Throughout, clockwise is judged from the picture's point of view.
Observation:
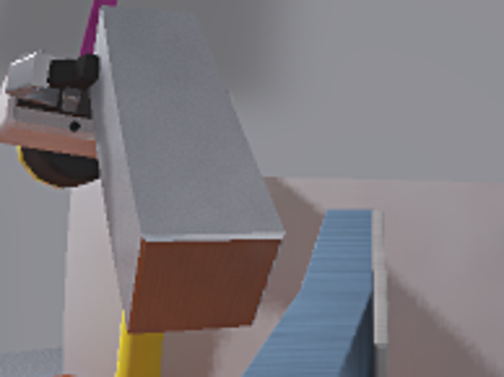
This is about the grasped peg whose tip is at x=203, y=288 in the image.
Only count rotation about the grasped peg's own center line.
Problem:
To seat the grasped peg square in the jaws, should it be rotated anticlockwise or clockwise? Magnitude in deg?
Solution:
10° clockwise
